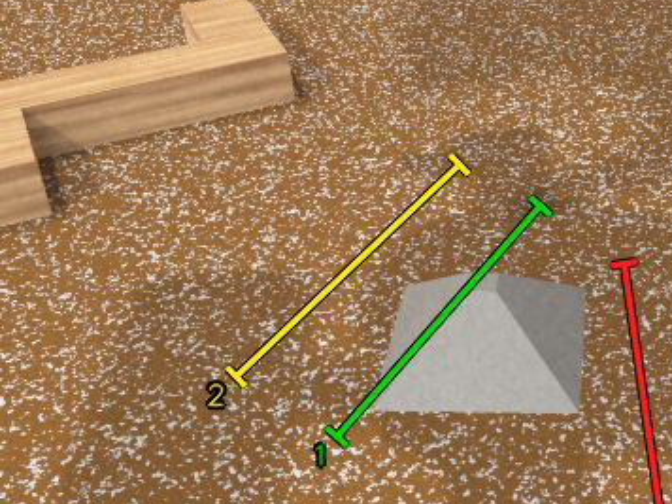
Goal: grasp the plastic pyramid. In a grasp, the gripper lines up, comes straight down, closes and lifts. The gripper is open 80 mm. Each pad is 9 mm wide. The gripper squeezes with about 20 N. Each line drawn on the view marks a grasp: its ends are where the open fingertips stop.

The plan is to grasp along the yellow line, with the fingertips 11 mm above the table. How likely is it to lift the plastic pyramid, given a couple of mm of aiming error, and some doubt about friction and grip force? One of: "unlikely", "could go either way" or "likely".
unlikely
